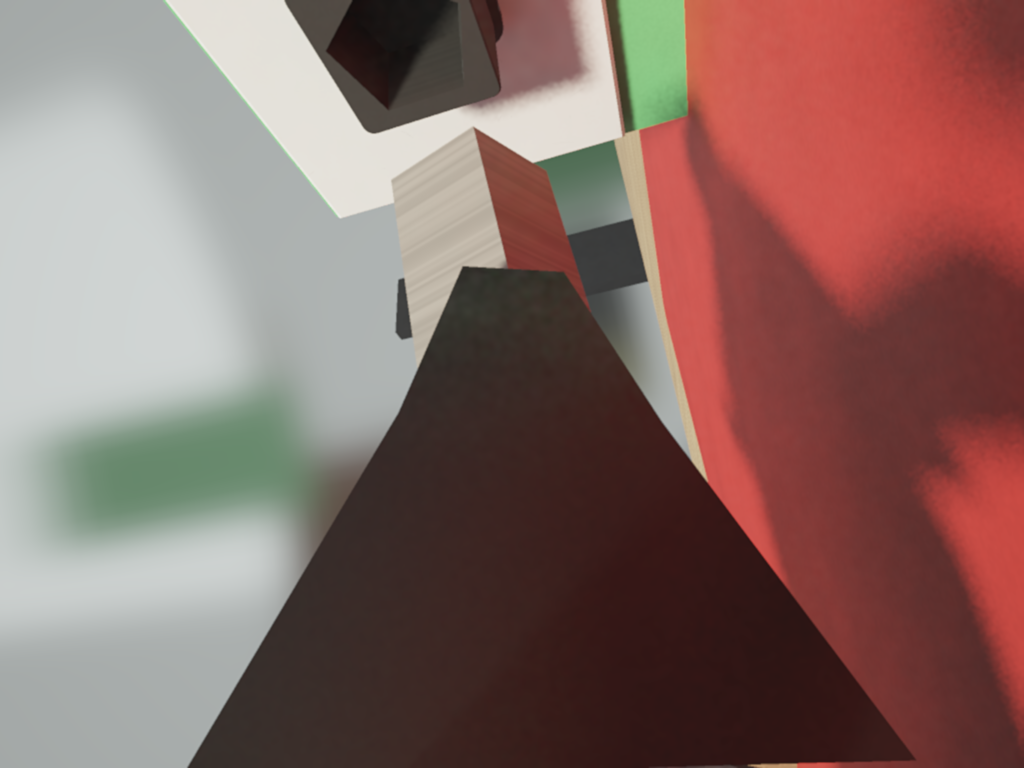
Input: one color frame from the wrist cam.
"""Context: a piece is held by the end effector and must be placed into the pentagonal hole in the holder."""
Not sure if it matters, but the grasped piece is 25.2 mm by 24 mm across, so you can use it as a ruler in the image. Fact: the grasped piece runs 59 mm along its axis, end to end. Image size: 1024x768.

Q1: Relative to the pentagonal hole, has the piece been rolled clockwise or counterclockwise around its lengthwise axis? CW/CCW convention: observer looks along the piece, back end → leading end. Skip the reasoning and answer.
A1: Clockwise
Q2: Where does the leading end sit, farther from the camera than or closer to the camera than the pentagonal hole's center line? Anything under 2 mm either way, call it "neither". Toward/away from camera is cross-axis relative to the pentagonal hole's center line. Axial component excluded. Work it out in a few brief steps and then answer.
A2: Leading end at (469, 194), pentagonal hole at (401, 49)
Gap along the axis ≈ 30.6 mm
Pushed straight in, it lands at (459, 73)
Its miss has a component of 24.0 px farther from the camera
Scale that way ≈ 5.02 px/mm
Offset = 24.0 / 5.02 = 4.8 mm
So: Farther
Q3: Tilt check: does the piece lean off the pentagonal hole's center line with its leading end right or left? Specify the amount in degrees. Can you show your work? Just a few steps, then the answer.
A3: Leading end at (469, 194)
10 mm back along its center line: (479, 239)
If it were straight, that would be at (473, 241)
The difference has a component of 6.2 px right
At about 6.3 px/mm, that's 6.2 / 6.3 = 1.0 mm
Its back end leans asin(1.0 / 10) = 6° that way, so its leading end points left
So: 6° left
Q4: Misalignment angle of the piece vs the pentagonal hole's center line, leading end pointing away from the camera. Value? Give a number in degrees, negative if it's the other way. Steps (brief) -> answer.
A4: If it were straight, the piece would be seen about 46° from end-on
It's seen about 44° from end-on
Its back end leans 46 - 44 = 2° closer to the camera, so its leading end points farther from the camera
So: 2
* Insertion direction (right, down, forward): [-0.09, -0.89, 0.45]
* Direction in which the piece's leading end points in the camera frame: [-0.19, -0.86, 0.47]
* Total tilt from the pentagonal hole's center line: 6°
